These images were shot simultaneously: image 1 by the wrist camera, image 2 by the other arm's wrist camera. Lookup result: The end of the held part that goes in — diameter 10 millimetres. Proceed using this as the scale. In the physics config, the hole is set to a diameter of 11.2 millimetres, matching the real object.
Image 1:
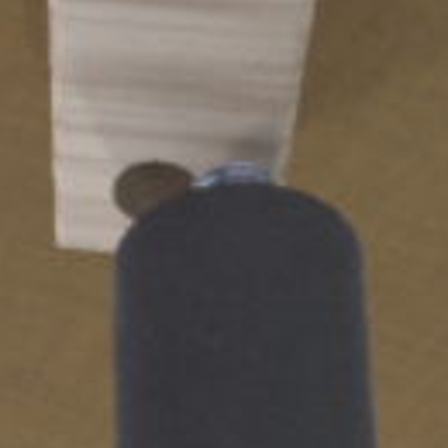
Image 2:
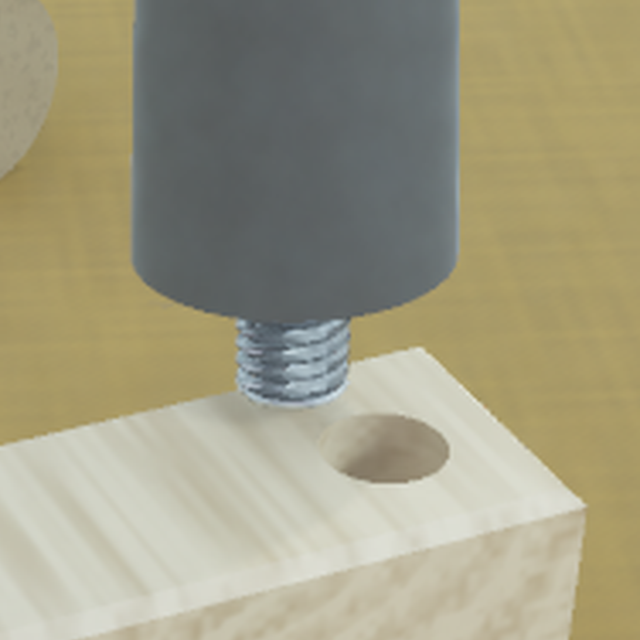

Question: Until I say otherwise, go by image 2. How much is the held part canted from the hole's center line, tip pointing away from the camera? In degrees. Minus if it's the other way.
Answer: -4

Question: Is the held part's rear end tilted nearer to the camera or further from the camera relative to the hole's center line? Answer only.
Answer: further

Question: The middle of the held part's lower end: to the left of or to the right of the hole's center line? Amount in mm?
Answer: 8.2 mm left

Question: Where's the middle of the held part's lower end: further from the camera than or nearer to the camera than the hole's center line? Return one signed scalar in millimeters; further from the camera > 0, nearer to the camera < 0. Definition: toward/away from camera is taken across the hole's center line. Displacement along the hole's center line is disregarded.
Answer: 5.5

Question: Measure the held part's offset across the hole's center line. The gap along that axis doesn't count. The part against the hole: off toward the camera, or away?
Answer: away

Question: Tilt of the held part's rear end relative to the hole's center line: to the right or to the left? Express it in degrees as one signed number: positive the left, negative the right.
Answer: 3
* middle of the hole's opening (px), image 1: (158, 195)
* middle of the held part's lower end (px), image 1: (233, 189)
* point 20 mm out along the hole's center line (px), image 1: (140, 323)
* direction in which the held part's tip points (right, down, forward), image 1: [0.03, -0.80, 0.60]
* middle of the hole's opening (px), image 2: (383, 447)
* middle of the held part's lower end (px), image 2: (292, 385)
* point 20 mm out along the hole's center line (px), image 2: (402, 239)
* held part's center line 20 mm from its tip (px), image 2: (294, 168)
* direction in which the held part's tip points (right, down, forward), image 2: [0.04, 0.83, 0.56]
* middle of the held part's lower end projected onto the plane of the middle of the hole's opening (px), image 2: (290, 407)
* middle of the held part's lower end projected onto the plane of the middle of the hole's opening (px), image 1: (235, 176)
